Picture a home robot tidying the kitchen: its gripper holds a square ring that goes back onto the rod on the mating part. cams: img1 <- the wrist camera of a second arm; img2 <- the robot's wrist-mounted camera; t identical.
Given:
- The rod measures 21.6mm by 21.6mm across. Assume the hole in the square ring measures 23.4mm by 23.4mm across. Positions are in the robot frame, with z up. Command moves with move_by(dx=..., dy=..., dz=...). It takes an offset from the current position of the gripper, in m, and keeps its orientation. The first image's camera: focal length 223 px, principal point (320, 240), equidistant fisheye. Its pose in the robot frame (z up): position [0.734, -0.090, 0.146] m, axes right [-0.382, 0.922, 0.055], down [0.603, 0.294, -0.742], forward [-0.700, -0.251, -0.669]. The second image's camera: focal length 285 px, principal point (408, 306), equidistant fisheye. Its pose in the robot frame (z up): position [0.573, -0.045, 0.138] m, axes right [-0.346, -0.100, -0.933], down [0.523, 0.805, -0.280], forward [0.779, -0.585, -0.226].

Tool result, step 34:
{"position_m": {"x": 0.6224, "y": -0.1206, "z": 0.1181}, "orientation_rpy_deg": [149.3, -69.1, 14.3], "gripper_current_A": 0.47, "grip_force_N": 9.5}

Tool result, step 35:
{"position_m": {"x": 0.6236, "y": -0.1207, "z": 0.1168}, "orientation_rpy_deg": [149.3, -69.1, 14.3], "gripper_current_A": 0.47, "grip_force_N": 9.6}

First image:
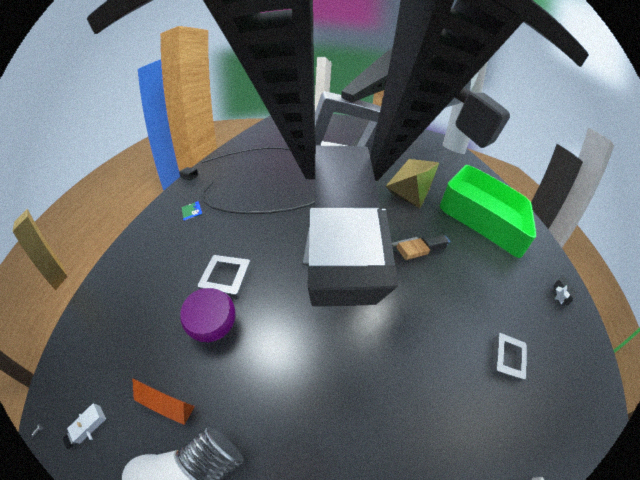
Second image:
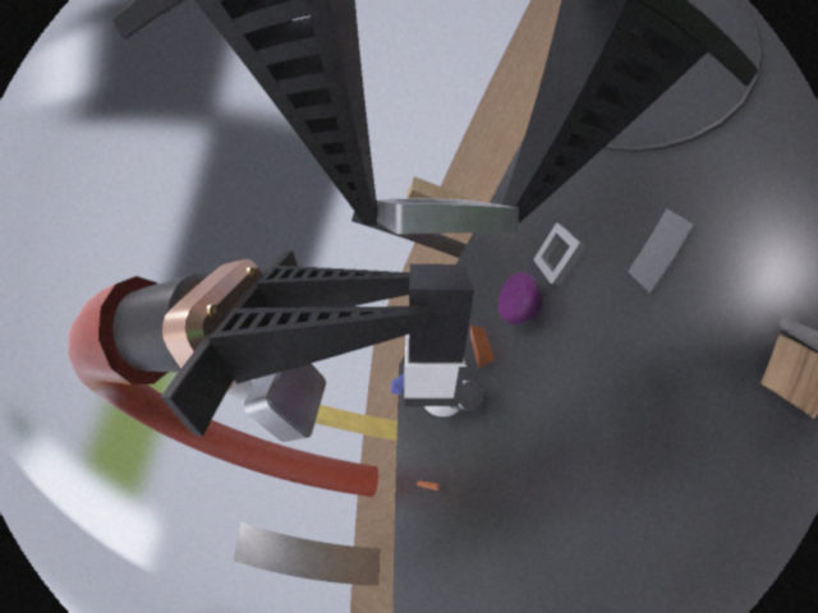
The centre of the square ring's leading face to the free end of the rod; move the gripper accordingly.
move_by(dx=0.0189, dy=0.0030, dz=-0.0090)
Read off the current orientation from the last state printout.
[149.3, -69.1, 14.3]
